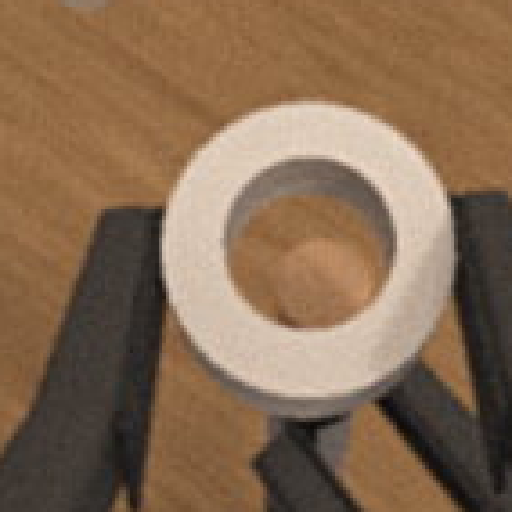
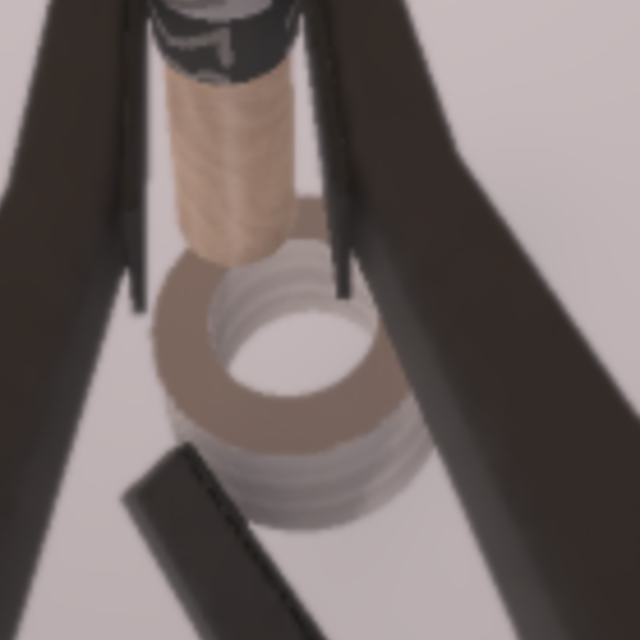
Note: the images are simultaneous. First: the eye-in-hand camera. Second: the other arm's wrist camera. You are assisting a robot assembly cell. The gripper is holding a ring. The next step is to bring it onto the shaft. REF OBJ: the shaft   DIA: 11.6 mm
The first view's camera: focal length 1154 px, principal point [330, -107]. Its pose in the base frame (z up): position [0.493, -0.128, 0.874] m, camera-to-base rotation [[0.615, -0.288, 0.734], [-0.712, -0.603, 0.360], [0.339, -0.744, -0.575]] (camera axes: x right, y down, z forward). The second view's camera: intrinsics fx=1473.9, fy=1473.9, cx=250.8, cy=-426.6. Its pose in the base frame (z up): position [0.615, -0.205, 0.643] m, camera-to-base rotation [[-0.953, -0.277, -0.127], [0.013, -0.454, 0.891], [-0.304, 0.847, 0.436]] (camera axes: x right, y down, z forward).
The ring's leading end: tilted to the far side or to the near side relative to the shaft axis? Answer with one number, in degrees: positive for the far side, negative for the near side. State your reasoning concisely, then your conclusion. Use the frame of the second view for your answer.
Leading end at [292, 313]
10 mm back along its center line: [304, 376]
If it were straight, that would be at [294, 368]
The difference has a component of 9.0 px to the near side
At about 9.49 px/mm, that's 9.0 / 9.49 = 0.9 mm
Its tail end leans asin(0.9 / 10) = 5° that way, so its leading end points to the far side
So: 5

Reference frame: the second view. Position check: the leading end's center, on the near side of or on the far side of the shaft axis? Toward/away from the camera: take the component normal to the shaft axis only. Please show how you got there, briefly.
The second view: leading end at [292, 313], shaft at [236, 210]
The first view: leading end at [307, 272], shaft at [324, 284]
Let g be the gap along the axis, d the offset away from the second view's camera, and s the offset to the right in the second view
s ≈ 5.2 mm
In the second view it looks 9.9 mm out along the axis: 0.56 g - 0.83 d + 0.02 s = 9.9
In the first view it looks 1.0 mm out along the axis: 0.39 g + 0.6 d - 0.7 s = 1.0
Solving: g = 14.7 mm, d = -1.9 mm
So: near side

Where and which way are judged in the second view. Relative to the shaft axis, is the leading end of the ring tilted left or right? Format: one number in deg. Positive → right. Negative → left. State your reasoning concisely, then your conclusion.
Leading end at [292, 313]
10 mm back along its center line: [304, 376]
If it were straight, that would be at [294, 368]
The difference has a component of 10.1 px right
At about 9.56 px/mm, that's 10.1 / 9.56 = 1.1 mm
Its tail end leans asin(1.1 / 10) = 6° that way, so its leading end points left
So: -6

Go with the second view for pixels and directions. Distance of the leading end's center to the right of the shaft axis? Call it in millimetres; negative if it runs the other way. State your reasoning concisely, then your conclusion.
Leading end at [292, 313], shaft at [236, 210]
Gap along the axis ≈ 14.7 mm
Pushed straight on, it lands at [290, 225]
Its miss has a component of 53.5 px right
Scale that way ≈ 10.37 px/mm
Offset = 53.5 / 10.37 = 5.2 mm
So: 5.2
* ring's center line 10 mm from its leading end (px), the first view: [309, 245]
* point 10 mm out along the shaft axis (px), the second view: [240, 271]
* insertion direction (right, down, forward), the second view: [-0.03, -0.84, -0.53]
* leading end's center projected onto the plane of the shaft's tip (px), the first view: [302, 323]

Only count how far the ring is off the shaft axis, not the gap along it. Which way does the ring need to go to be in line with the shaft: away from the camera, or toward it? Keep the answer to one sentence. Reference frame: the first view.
It needs to go away from the camera.

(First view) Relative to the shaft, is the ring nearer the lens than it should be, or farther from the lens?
Nearer

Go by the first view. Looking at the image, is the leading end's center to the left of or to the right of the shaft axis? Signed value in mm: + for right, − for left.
-2.1

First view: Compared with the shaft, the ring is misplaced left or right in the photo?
Left
